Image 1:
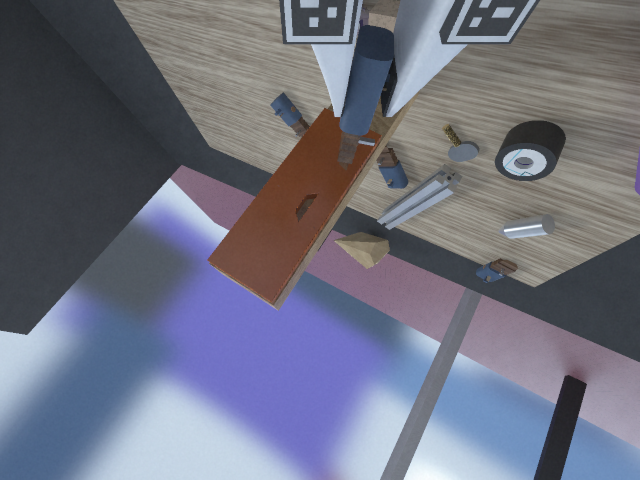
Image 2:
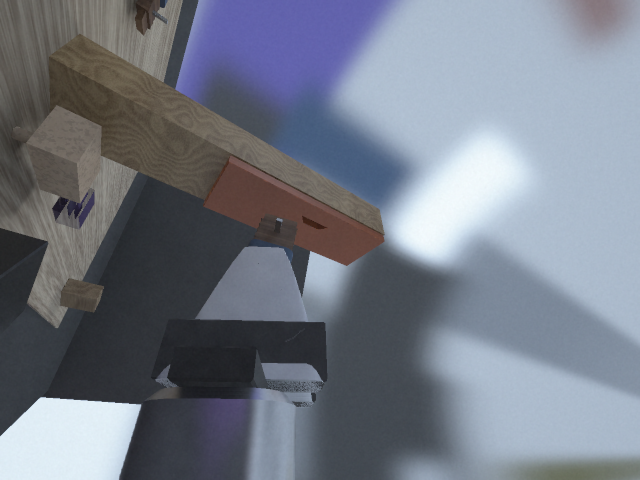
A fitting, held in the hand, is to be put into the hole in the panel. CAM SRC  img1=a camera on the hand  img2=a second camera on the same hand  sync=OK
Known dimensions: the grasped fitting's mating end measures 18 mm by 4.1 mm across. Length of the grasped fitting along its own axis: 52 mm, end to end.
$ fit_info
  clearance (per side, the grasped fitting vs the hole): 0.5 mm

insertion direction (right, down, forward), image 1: [0.00, 0.32, 0.95]
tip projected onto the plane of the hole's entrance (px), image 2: (282, 200)
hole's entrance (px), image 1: (304, 204)
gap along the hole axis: 15.1 mm
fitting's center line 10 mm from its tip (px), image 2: (276, 232)
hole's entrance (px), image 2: (312, 224)
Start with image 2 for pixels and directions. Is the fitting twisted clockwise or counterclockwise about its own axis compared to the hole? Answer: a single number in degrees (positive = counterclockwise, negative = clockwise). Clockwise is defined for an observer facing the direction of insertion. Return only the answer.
22.5
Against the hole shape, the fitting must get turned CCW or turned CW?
CW
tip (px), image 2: (281, 220)
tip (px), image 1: (344, 157)
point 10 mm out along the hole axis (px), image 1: (304, 195)
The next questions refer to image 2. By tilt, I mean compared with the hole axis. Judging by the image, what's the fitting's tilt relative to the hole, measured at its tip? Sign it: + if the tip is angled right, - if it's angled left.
9.5°
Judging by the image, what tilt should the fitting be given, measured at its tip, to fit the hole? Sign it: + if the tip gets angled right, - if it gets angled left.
-9.5°
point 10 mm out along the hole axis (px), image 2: (312, 236)
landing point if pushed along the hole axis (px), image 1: (340, 174)
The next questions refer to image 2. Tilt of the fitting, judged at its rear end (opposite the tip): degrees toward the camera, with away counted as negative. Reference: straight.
5.9°
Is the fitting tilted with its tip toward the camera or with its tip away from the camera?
It's tilted 5.9° with its tip away from the camera.
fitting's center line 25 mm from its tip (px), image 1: (356, 113)
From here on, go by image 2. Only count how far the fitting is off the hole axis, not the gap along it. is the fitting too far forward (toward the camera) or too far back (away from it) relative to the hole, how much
too far forward, 19.9 mm
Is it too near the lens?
Yes
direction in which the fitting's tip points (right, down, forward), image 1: [-0.10, 0.47, 0.88]
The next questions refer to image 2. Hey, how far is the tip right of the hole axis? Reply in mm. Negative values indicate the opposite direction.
-18.5
